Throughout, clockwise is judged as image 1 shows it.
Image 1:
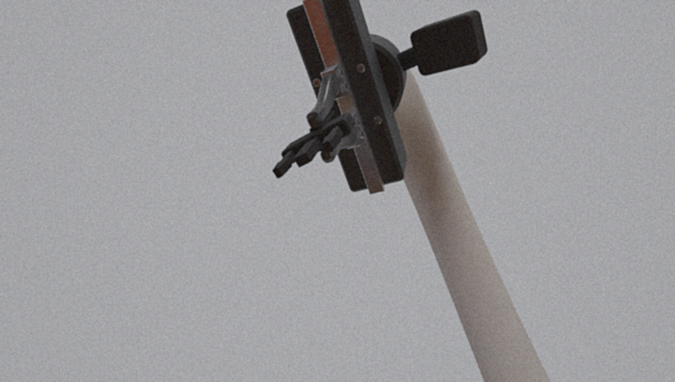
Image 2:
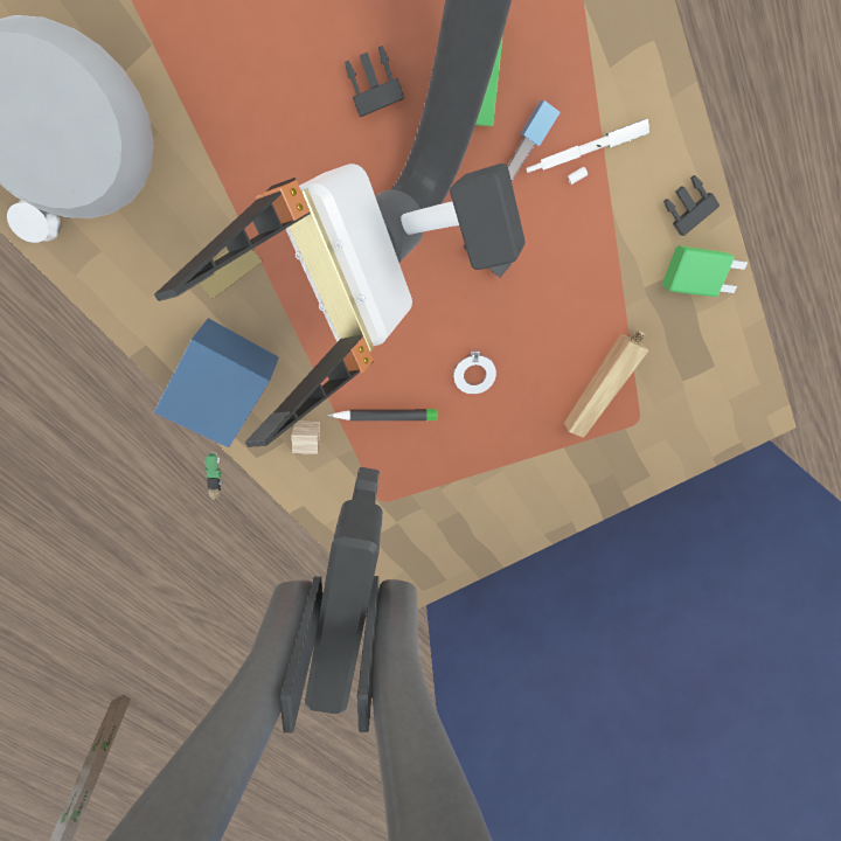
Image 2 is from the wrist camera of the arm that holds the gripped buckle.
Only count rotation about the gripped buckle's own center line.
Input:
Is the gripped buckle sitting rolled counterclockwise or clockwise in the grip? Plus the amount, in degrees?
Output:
11° counterclockwise
